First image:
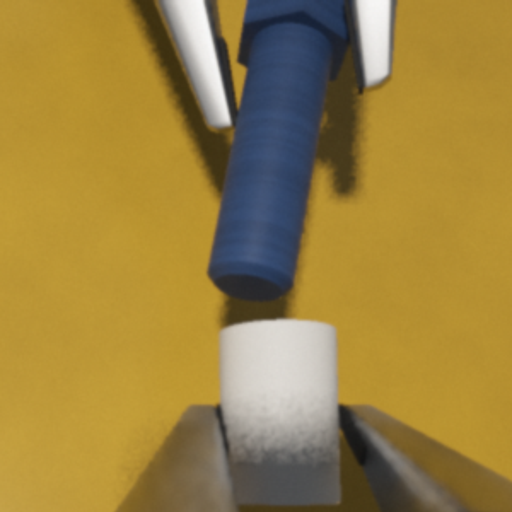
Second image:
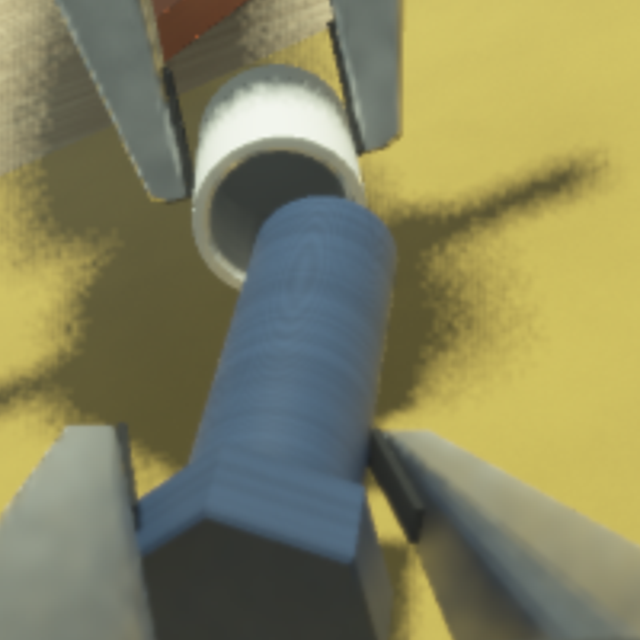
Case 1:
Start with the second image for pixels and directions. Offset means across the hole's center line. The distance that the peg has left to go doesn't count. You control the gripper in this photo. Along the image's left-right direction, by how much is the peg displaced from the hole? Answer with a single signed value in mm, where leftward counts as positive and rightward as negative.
-6.2 mm

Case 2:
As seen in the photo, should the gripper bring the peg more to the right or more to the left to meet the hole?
It should bring it more to the left.

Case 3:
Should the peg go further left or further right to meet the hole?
left

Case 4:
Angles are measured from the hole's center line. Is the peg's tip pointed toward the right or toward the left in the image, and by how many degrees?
Toward the right, 10.3°

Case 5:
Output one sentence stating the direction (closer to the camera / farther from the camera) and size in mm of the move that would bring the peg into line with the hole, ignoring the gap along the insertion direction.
Move it 1.4 mm closer to the camera.

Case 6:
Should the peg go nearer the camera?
Yes

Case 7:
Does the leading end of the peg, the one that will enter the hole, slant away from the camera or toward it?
toward

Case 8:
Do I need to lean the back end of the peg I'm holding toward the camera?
Yes.
